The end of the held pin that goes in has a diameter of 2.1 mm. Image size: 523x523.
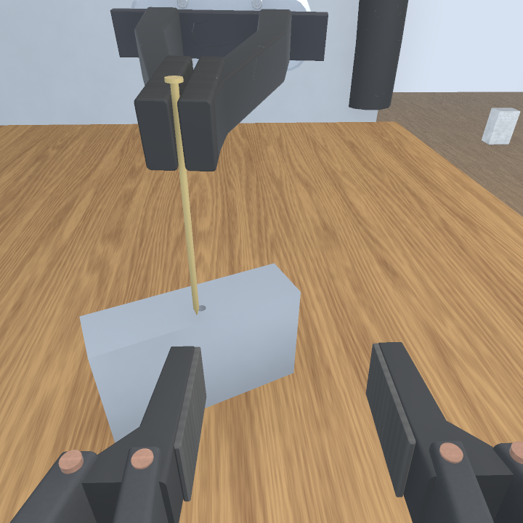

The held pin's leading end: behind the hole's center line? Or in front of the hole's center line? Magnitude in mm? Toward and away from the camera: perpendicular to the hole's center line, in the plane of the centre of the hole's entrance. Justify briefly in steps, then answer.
Leading end at (196, 314), hole at (201, 308)
Gap along the axis ≈ 0.1 mm
Pushed straight in, it lands at (196, 315)
Its miss has a component of 6.4 px toward the viewer
Scale that way ≈ 1.81 px/mm
Offset = 6.4 / 1.81 = 3.5 mm
Answer: In front, 3.5 mm
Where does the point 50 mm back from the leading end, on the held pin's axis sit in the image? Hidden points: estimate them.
(184, 184)
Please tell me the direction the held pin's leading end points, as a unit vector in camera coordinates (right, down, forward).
[-0.02, 0.83, 0.56]
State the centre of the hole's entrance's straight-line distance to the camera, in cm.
15.2 cm
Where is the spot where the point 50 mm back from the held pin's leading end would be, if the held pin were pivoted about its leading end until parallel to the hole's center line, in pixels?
(184, 184)
